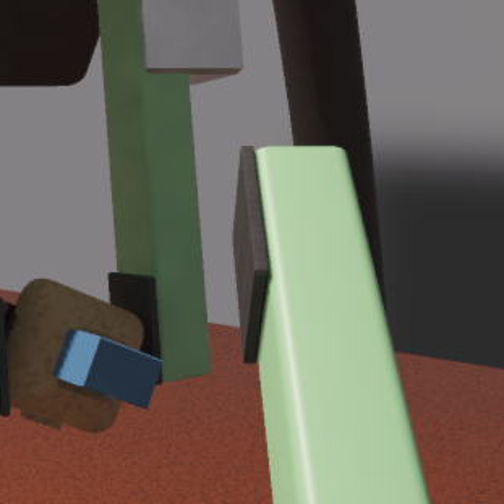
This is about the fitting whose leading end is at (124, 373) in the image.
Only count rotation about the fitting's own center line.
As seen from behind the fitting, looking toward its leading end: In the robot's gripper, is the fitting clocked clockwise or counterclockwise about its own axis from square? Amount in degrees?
Counterclockwise, 27°
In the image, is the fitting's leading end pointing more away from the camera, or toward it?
Toward
